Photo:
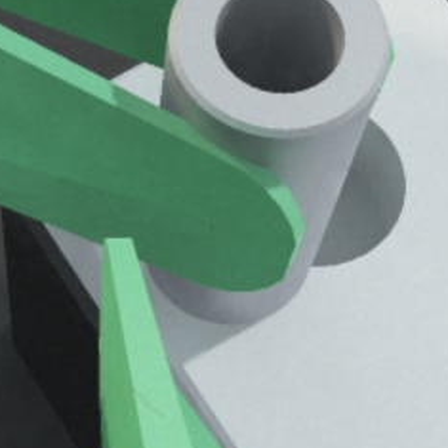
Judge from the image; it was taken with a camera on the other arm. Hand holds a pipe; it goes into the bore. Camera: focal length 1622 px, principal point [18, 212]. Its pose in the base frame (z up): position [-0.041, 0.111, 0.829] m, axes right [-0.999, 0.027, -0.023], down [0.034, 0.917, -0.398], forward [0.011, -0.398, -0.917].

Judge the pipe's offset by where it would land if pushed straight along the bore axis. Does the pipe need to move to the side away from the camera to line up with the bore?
Yes
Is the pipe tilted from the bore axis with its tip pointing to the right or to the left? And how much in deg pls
0°
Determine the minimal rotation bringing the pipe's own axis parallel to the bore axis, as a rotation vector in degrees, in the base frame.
[0, 0, 0]
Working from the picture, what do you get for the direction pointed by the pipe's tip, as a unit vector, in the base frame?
[0.00, 0.00, -1.00]
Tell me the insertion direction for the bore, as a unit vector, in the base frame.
[0.00, 0.00, -1.00]
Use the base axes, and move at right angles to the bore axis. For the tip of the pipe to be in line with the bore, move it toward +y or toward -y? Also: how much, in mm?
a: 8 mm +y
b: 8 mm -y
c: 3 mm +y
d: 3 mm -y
b
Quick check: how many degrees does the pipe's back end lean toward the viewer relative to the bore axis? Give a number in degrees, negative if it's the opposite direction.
0
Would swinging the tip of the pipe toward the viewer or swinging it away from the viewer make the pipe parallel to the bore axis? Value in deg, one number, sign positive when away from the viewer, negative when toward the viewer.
0
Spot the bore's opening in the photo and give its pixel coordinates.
[311, 179]
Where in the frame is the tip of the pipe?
[227, 245]
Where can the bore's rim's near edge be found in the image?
[287, 262]
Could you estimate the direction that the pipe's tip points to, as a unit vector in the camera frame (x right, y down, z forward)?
[0.02, 0.40, 0.92]
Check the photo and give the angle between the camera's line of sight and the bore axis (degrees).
26°
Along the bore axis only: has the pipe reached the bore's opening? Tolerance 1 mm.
yes
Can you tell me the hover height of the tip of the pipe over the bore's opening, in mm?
0 mm
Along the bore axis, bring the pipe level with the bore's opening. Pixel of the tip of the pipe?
[227, 245]
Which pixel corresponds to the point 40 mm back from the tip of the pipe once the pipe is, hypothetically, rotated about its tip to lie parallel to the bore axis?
[267, 86]
